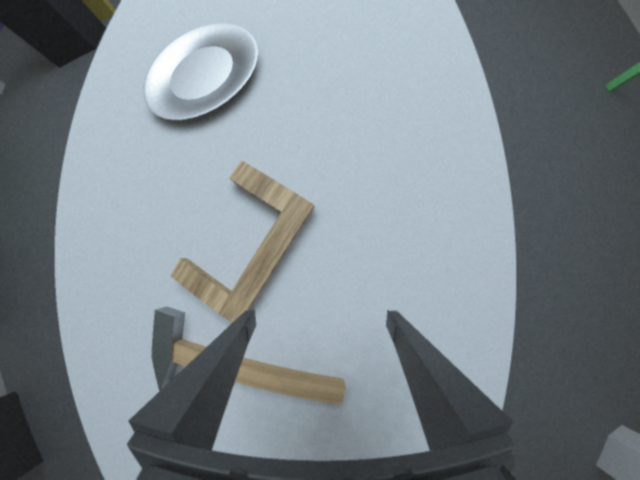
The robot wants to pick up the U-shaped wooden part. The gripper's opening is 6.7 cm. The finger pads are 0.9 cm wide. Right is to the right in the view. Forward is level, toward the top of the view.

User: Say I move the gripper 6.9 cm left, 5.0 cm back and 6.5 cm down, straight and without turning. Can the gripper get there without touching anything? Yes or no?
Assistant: Yes
